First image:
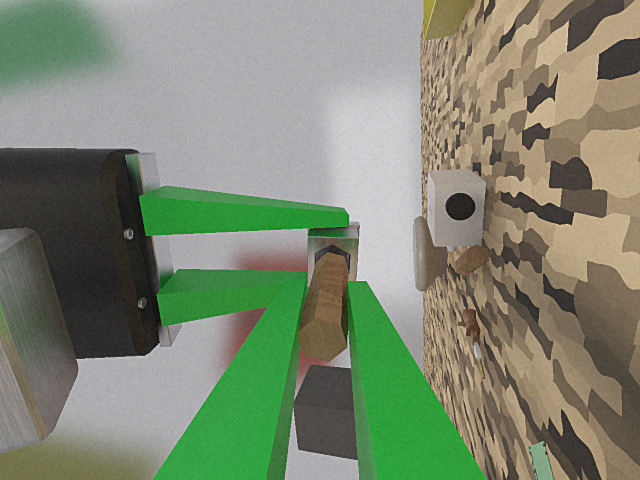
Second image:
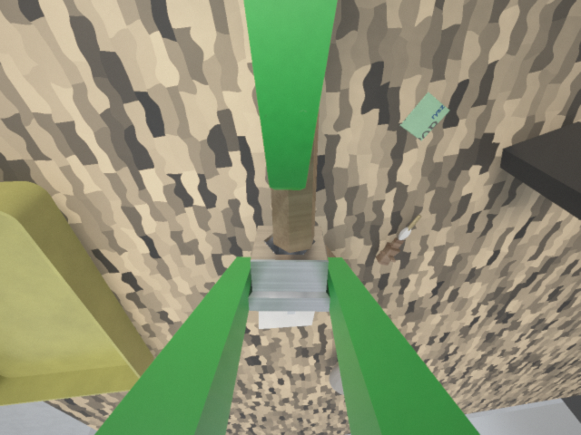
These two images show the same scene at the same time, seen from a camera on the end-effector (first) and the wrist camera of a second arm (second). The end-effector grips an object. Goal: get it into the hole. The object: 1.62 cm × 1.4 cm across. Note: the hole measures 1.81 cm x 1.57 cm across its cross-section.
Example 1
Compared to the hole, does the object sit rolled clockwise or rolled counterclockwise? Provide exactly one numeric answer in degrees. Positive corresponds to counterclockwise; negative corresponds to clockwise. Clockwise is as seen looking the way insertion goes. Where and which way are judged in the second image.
17

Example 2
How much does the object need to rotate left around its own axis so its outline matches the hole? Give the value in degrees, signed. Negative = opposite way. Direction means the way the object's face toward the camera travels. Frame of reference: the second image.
17

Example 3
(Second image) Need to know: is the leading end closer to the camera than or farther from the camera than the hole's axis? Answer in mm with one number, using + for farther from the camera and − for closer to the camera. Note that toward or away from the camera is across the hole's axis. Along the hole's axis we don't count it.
0

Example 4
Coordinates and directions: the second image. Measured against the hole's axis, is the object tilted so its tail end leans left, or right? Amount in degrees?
left, 1°

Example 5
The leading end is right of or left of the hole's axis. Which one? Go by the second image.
right
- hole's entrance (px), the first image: (332, 263)
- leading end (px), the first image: (332, 267)
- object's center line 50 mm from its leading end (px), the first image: (323, 330)
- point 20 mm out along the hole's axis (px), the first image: (331, 283)
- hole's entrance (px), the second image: (289, 241)
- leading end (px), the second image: (294, 240)
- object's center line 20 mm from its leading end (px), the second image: (294, 192)
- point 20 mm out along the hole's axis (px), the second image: (289, 192)
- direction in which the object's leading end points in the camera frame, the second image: [0.01, 0.87, 0.49]
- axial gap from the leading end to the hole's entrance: 0 mm
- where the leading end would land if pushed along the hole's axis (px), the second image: (294, 241)
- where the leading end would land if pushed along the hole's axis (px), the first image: (332, 266)
